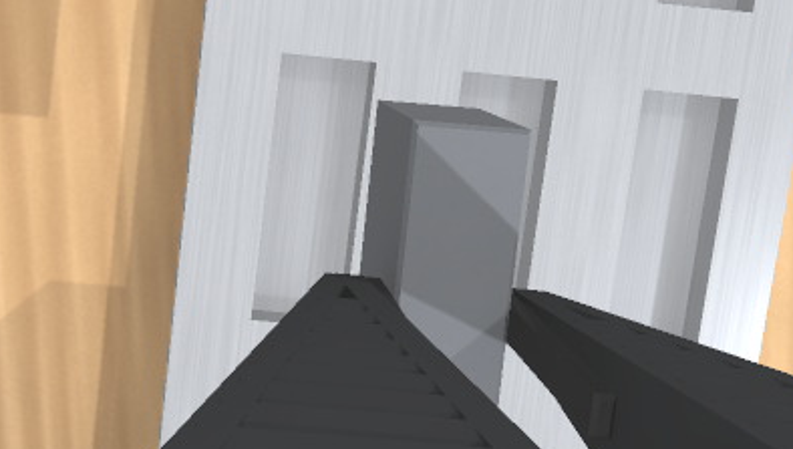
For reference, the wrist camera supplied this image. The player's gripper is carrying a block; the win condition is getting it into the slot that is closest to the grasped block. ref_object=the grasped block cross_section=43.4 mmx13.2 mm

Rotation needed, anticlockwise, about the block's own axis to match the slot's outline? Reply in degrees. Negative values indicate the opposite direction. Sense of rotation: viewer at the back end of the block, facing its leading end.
-1
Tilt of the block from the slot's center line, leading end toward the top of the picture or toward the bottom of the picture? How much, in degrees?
2° down
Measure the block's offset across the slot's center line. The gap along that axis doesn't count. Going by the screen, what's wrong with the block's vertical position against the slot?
It's low
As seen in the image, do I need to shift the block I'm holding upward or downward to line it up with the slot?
upward
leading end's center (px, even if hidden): [409, 266]
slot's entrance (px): [312, 193]
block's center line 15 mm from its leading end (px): [437, 299]
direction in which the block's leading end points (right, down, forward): [0.01, -0.10, 1.00]
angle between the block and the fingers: 2°
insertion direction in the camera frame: [0.01, -0.12, 0.99]
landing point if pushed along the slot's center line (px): [355, 196]
